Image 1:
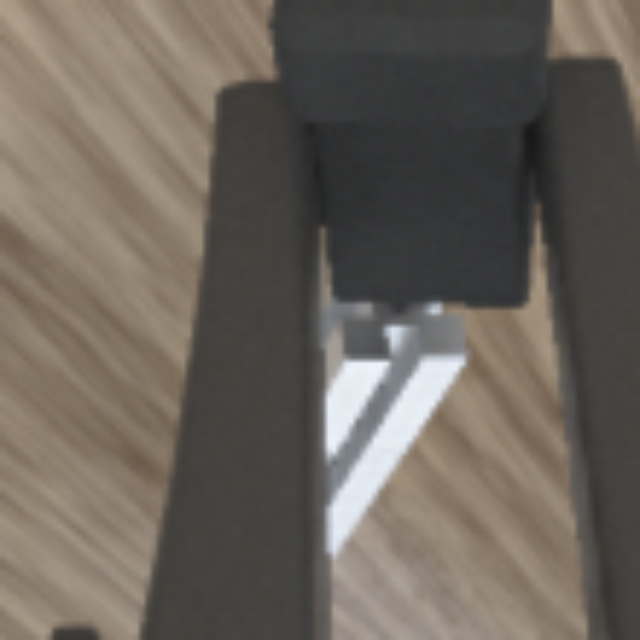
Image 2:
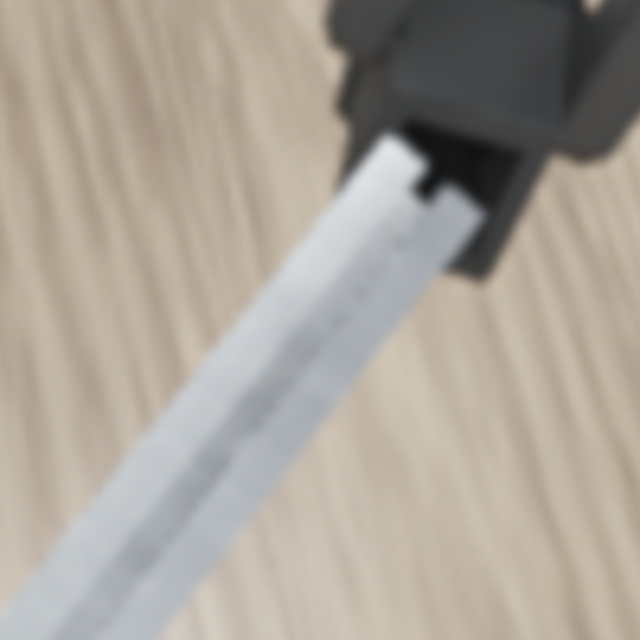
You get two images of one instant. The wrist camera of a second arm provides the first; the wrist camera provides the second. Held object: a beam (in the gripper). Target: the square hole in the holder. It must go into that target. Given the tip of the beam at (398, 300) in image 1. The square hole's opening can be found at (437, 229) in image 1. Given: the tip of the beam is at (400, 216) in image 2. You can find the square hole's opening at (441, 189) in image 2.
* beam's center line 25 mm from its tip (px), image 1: (333, 414)
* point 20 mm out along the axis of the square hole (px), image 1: (450, 377)
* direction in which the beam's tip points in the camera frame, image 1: [0.27, -0.50, -0.83]
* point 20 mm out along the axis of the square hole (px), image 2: (424, 318)
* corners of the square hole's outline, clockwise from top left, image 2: (407, 115), (527, 150), (474, 260), (358, 225)
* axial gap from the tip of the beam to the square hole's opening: 0.008 m
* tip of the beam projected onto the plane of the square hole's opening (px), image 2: (407, 166)
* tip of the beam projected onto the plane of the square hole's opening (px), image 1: (392, 238)

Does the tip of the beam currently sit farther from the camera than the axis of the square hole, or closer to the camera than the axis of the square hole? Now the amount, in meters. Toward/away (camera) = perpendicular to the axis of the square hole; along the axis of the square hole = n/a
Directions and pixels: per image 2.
closer, 0.002 m

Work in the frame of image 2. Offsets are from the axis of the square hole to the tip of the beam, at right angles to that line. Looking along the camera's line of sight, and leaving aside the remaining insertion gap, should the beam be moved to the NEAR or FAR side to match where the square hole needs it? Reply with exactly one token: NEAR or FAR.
FAR

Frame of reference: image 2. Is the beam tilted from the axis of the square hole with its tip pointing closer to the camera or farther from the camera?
closer

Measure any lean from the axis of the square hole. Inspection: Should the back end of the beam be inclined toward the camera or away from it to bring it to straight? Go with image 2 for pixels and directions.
The back end should be inclined 5° toward the camera.

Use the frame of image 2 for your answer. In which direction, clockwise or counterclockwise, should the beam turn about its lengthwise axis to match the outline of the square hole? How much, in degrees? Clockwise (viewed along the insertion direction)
counterclockwise, 15°

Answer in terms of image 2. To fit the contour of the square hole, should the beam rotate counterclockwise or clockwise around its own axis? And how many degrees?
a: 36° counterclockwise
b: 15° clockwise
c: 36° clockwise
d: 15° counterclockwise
d

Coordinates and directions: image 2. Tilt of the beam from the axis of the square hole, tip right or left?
right

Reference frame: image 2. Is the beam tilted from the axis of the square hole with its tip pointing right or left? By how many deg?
right, 20°

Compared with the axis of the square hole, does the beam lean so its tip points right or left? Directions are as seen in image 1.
right
